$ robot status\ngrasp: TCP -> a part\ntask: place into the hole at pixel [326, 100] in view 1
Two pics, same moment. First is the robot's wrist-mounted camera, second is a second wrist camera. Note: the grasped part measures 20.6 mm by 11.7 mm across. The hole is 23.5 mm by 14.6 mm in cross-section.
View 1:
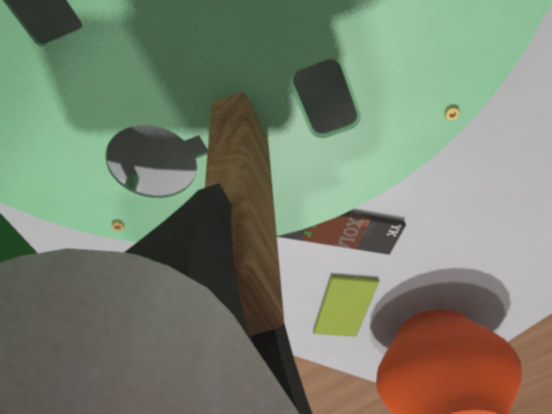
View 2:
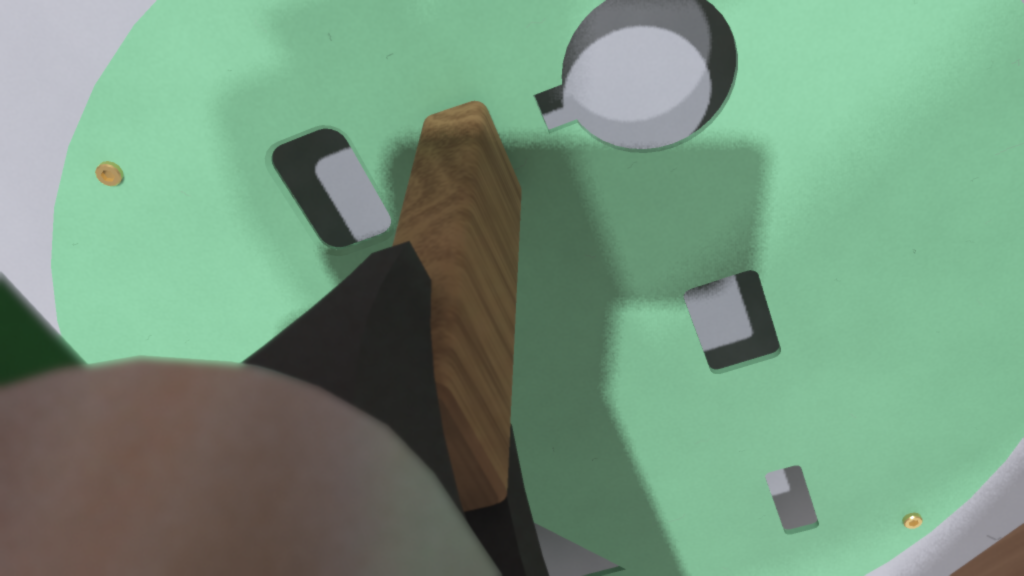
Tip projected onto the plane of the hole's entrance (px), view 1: x=240, y=122
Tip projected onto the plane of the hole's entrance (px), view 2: x=474, y=155
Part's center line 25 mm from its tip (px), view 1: x=241, y=171
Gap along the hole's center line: 0.4 mm
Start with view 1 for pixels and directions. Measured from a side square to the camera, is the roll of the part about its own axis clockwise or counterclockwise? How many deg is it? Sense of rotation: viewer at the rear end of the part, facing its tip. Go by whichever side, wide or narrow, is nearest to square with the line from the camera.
23° counterclockwise
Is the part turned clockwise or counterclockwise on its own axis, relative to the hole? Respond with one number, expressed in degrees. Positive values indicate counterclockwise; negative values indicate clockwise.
-1
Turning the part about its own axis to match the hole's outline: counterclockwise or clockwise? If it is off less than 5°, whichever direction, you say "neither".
neither
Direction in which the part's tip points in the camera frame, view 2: [0.03, -0.60, 0.80]
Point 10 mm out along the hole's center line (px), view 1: x=329, y=117
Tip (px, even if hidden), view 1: x=240, y=123
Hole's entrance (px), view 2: x=331, y=193
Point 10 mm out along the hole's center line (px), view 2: x=322, y=222
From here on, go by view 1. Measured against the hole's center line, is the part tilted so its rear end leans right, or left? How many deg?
2° right
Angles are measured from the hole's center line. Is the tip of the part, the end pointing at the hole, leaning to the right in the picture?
No
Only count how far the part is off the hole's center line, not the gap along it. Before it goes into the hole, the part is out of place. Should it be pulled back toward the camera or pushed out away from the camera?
Pulled back
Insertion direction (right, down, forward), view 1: [-0.03, -0.66, 0.75]
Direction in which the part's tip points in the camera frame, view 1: [-0.07, -0.64, 0.76]
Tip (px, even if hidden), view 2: x=473, y=156
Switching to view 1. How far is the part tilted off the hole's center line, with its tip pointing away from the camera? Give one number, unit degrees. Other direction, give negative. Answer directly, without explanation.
1
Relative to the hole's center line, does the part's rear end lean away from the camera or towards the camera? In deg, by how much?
1° towards
